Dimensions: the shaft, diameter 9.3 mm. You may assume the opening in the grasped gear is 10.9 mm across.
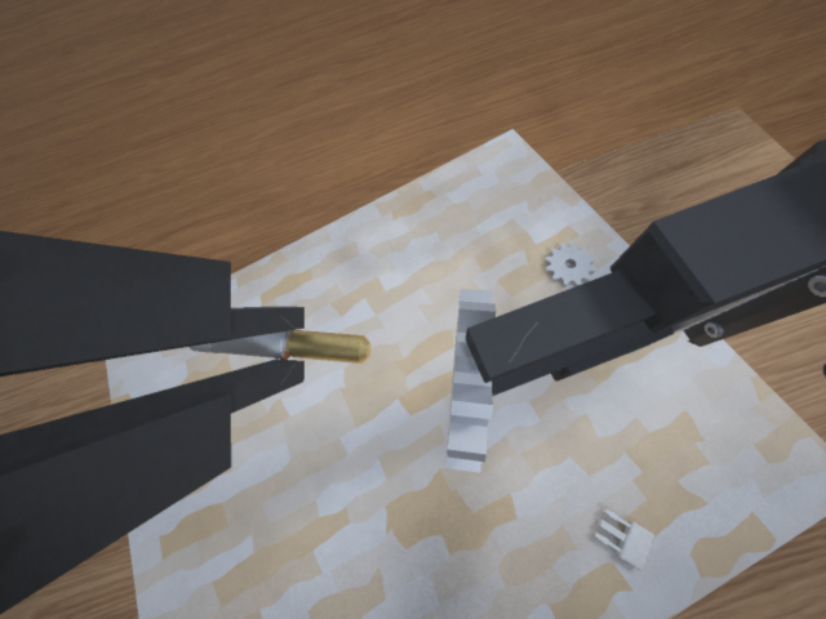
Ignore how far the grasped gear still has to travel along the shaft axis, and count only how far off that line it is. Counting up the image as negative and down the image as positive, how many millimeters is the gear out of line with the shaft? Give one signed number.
+4.9 mm
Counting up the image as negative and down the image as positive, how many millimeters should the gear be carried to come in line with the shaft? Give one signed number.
-4.9 mm
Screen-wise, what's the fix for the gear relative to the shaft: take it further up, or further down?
Take it further up on the screen.
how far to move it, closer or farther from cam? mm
farther, 13.5 mm
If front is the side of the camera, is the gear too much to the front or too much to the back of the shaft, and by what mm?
Too much to the front, 13.5 mm.
